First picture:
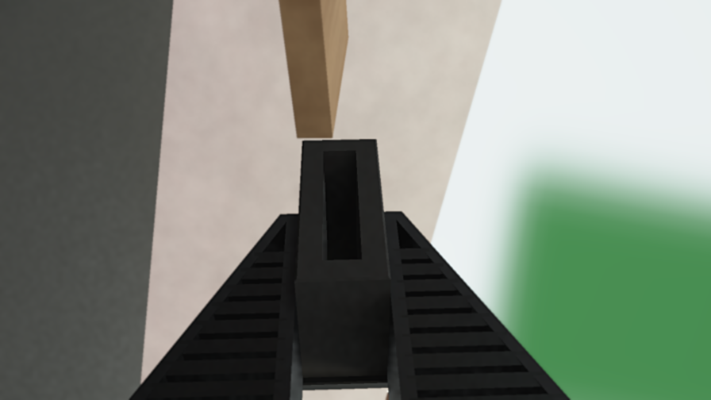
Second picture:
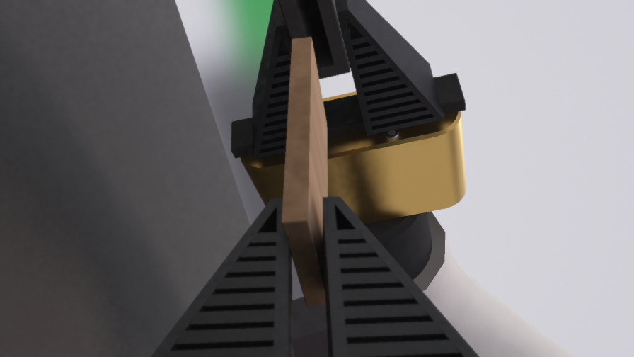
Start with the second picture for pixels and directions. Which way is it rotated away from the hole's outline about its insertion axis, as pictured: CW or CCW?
CW
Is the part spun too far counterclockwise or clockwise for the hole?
Clockwise
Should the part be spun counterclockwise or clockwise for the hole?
Counterclockwise
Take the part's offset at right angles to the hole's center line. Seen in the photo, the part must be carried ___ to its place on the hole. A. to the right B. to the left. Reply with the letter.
A
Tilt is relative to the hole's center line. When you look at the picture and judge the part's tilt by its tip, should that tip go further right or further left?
The tip should go further left.
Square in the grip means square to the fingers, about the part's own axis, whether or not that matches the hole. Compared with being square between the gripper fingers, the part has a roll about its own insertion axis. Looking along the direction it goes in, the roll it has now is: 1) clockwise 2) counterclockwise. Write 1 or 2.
2
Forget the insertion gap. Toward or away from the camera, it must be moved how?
Toward the camera
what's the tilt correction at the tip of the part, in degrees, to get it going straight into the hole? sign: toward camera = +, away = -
-2°
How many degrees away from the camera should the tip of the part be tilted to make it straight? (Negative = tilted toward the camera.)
2°
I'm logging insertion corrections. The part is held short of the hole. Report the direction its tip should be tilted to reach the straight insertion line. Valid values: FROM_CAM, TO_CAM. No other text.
FROM_CAM
